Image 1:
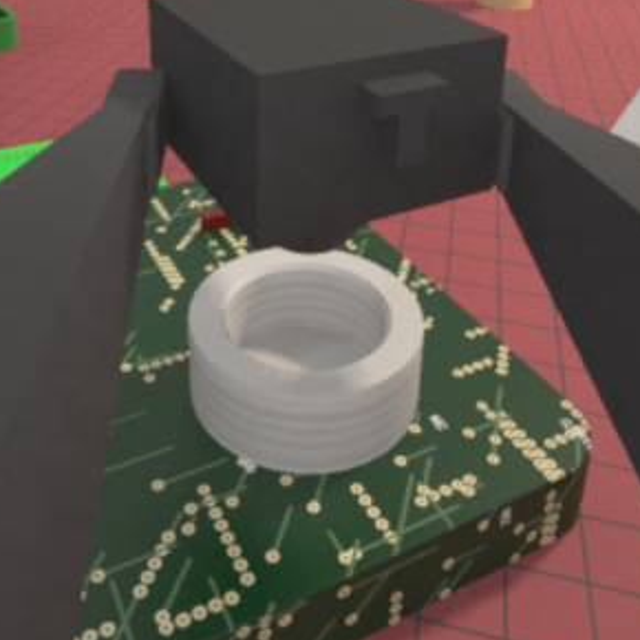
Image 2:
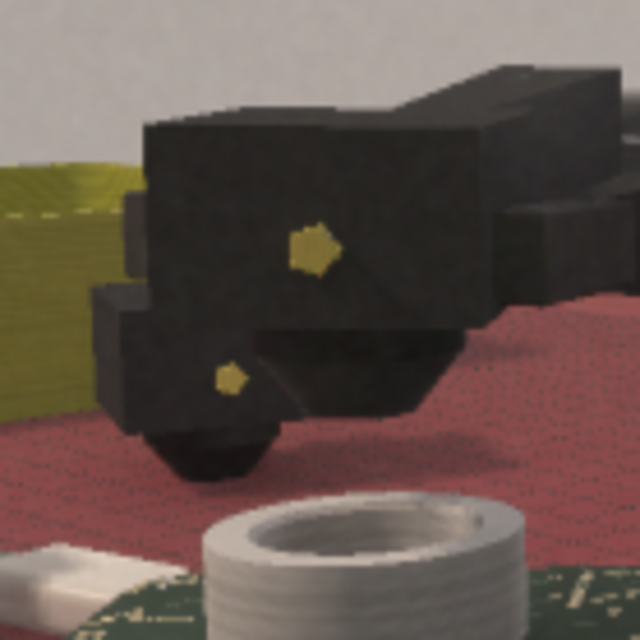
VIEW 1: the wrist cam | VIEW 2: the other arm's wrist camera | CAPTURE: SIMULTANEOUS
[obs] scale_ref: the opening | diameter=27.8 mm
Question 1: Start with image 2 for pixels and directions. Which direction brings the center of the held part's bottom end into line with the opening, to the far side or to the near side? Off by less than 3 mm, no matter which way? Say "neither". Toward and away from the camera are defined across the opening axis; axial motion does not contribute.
neither
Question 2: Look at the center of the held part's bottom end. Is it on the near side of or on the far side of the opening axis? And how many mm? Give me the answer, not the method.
0 mm
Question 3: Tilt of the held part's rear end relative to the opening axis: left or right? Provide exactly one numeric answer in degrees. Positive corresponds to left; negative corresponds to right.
0
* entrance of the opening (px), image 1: [305, 311]
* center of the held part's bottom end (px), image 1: [307, 231]
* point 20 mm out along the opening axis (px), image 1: [308, 208]
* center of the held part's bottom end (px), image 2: [362, 410]
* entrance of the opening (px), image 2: [367, 526]
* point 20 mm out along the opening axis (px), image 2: [362, 376]
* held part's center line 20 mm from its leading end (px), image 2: [358, 256]
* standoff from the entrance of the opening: 16 mm
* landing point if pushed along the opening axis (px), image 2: [366, 527]
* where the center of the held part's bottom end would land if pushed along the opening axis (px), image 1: [305, 310]
